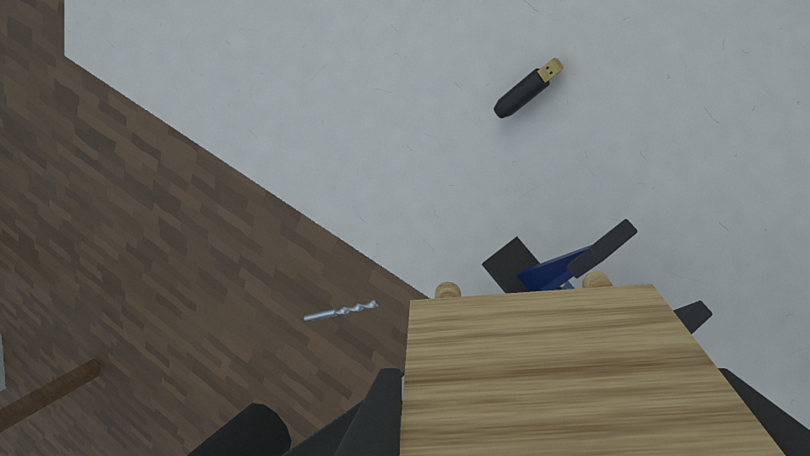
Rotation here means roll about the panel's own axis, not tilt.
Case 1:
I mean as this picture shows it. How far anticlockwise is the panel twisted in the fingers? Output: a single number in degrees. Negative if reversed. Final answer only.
5
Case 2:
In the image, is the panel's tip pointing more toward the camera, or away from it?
Away
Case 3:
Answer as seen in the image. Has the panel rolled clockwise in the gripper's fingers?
No
